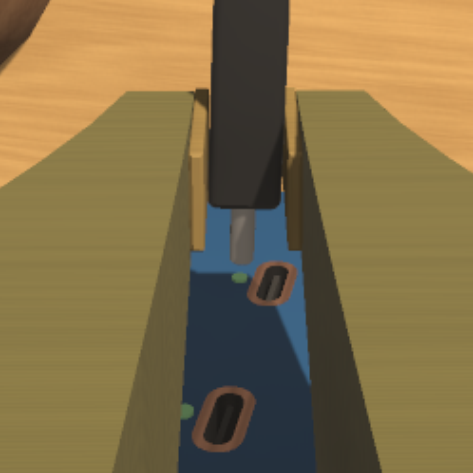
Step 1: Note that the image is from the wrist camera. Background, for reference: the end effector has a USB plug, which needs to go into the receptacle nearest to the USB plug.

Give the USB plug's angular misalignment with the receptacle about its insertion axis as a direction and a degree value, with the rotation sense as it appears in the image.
anticlockwise 12 deg

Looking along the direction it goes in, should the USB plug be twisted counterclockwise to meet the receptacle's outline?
No.

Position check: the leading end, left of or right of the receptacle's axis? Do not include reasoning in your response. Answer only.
Right

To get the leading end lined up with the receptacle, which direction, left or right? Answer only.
Left

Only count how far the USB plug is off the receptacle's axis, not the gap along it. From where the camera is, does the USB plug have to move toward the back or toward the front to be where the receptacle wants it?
front

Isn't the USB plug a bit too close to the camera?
No
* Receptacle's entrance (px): (224, 418)
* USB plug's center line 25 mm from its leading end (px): (250, 21)
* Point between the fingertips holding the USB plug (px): (245, 130)
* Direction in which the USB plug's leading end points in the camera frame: [-0.04, 0.96, 0.28]
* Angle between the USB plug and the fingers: 88°

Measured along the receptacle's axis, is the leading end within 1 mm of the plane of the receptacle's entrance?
No
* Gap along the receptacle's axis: 19 mm
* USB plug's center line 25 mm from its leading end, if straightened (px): (243, 19)
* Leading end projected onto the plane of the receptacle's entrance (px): (240, 399)
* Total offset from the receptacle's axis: 4 mm
